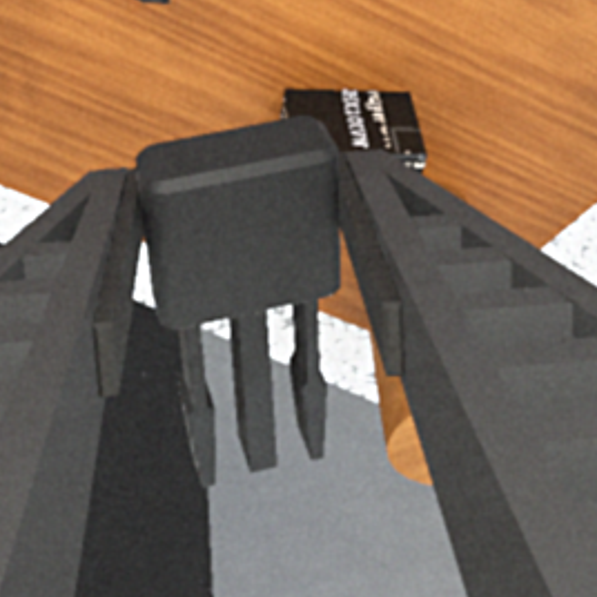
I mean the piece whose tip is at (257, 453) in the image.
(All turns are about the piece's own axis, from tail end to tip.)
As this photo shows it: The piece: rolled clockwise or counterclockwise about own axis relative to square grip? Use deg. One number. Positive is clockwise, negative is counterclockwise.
-12

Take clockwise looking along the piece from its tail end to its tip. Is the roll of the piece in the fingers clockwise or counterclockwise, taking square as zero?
Counterclockwise

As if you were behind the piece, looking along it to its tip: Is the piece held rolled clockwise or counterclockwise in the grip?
Counterclockwise

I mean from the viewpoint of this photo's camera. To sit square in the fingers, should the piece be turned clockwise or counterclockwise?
Clockwise
